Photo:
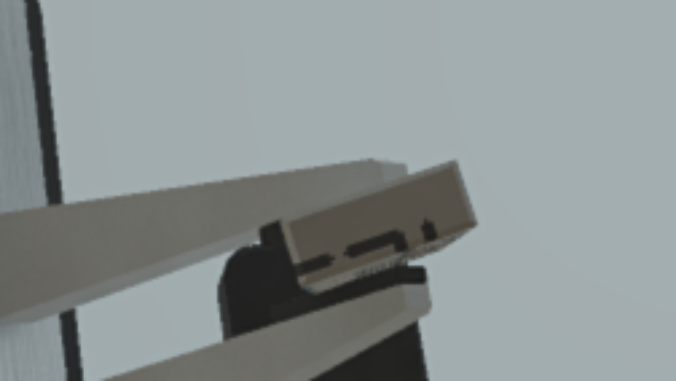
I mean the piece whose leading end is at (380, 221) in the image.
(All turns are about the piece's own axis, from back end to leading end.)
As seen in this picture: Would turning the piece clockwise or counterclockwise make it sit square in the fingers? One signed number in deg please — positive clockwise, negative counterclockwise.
+8

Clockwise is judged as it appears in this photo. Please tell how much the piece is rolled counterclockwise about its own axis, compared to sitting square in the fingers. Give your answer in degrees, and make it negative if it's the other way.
+8

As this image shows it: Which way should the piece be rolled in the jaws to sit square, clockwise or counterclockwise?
Clockwise

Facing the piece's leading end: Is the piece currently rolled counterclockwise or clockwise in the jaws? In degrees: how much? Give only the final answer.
Counterclockwise, 8 degrees
